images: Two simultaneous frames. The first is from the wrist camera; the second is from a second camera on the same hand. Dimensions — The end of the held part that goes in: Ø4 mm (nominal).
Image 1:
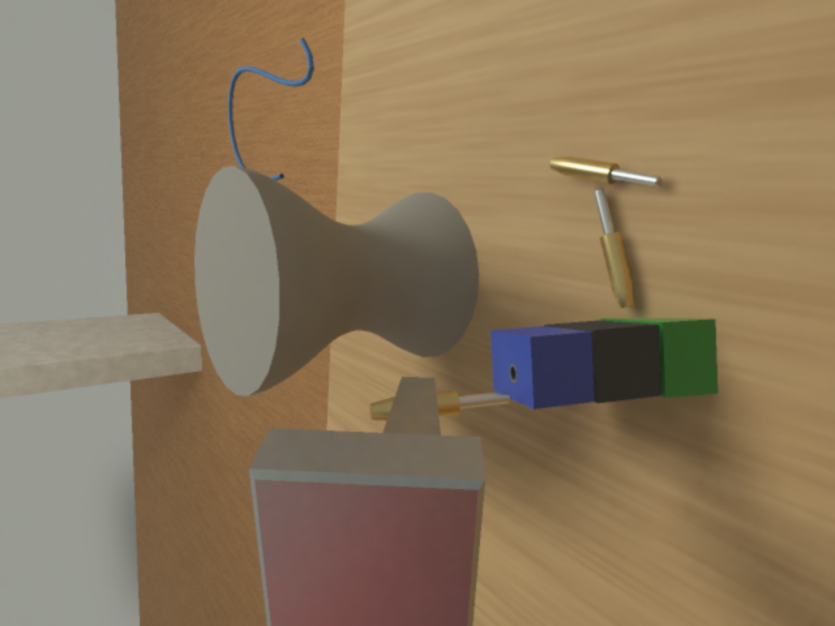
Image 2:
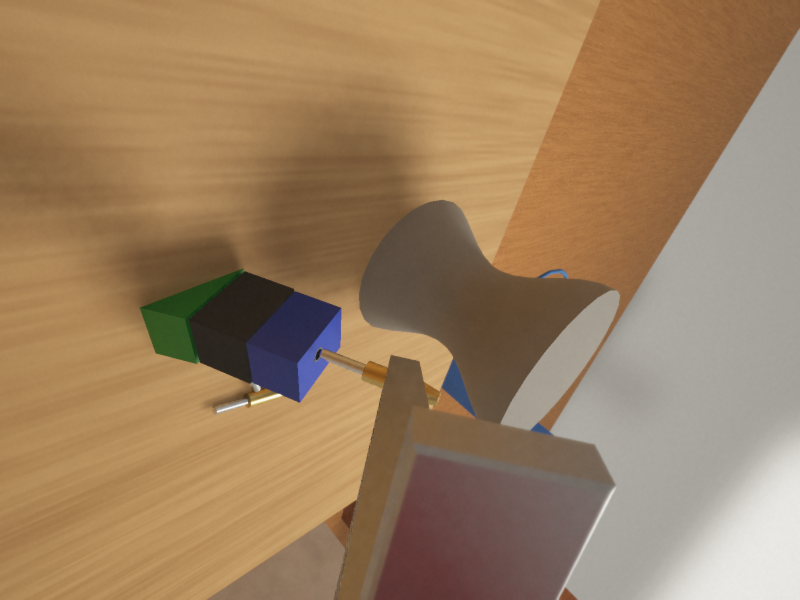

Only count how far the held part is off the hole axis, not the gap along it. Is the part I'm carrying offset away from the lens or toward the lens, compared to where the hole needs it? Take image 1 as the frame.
It's offset toward the lens.
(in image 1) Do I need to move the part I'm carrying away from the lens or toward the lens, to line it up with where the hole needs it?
I need to move it away from the lens.
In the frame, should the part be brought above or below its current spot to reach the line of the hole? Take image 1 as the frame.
Above
